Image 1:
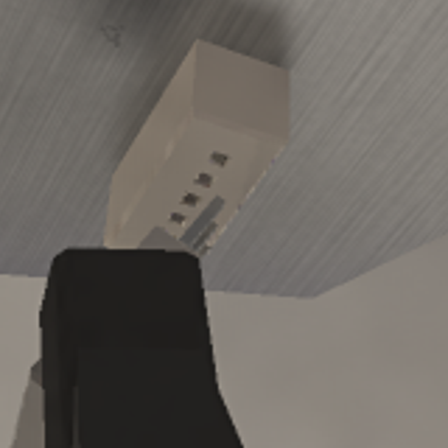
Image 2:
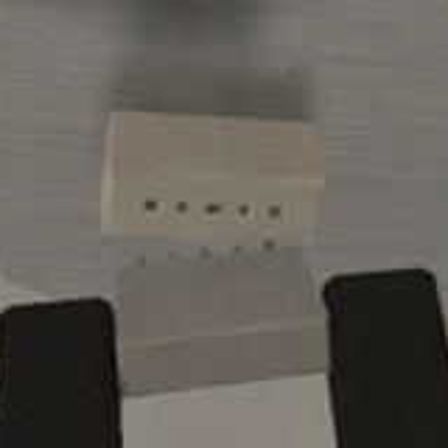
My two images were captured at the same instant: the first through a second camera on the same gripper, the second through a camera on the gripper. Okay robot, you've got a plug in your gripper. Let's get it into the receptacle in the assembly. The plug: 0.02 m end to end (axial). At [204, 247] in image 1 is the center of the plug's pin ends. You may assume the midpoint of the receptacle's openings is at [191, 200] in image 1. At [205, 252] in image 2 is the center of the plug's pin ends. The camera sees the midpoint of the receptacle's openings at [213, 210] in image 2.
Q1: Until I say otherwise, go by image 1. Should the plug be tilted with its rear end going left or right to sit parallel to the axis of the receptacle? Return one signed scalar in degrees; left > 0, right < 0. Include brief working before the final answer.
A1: Leading end at [204, 247]
10 mm back along its center line: [125, 343]
If it were straight, that would be at [195, 379]
The difference has a component of 72.2 px left
At about 15.36 px/mm, that's 72.2 / 15.36 = 4.7 mm
Its rear end leans asin(4.7 / 10) = 28° that way, so its leading end points right
Final answer: -28
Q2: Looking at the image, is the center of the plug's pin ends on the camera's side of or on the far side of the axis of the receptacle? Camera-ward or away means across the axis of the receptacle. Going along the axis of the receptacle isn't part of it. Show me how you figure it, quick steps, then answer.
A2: Image 1: leading end at [204, 247], receptacle at [191, 200]
Image 2: leading end at [205, 252], receptacle at [213, 210]
Let g be the gap along the axis, d the offset away from image 1's camera, and s the offset to the right in image 1
s ≈ 1.1 mm
In image 1 it looks 3.1 mm out along the axis: 0.8 g + 0.6 d = 3.1
In image 2 it looks -0.9 mm across the axis (right is positive): -0.99 d + 0.15 s = -0.9
Solving: g = 3.1 mm, d = 1.1 mm
Final answer: far side
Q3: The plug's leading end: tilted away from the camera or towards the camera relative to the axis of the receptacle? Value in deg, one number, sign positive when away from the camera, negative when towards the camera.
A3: 8
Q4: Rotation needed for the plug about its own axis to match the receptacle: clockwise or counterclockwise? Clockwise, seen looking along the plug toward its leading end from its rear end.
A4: clockwise
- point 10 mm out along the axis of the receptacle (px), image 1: [181, 325]
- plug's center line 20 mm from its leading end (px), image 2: [226, 358]
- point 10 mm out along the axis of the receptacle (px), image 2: [221, 312]
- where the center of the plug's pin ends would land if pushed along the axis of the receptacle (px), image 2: [203, 222]
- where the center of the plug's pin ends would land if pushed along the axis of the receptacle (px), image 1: [206, 211]
